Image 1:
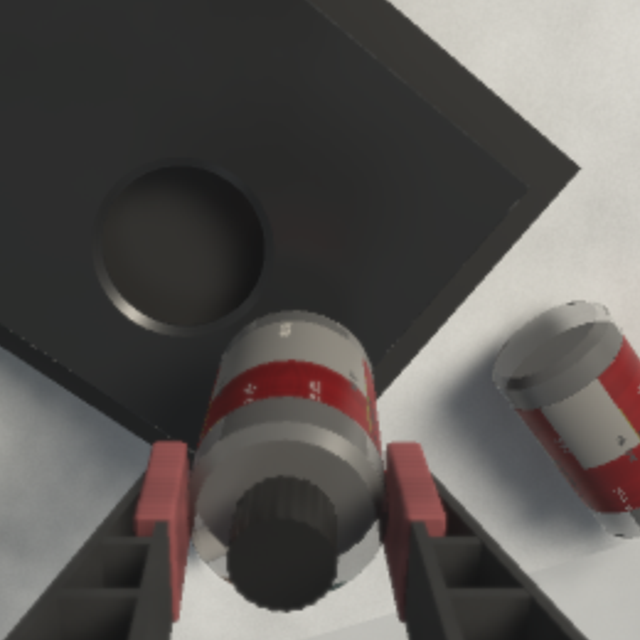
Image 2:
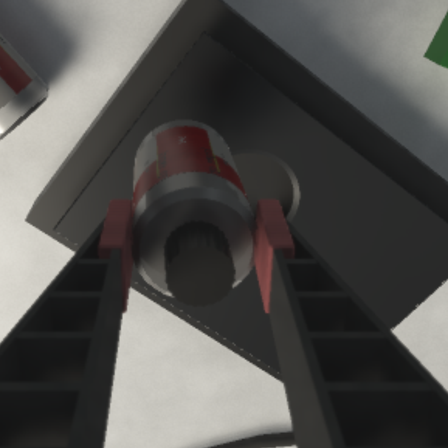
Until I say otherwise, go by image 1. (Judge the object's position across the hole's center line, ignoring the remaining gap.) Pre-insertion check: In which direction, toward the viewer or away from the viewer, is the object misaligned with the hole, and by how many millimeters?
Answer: Away from the viewer, 19.4 mm
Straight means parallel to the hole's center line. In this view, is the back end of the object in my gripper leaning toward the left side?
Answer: Yes
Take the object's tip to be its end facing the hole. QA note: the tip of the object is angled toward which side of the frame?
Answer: Right
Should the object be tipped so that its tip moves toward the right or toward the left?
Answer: Its tip should move toward the left.
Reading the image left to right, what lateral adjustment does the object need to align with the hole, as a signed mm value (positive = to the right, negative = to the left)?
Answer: -25.4 mm
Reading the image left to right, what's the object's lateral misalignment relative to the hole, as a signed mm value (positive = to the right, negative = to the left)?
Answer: +25.4 mm
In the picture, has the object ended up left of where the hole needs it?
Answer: No
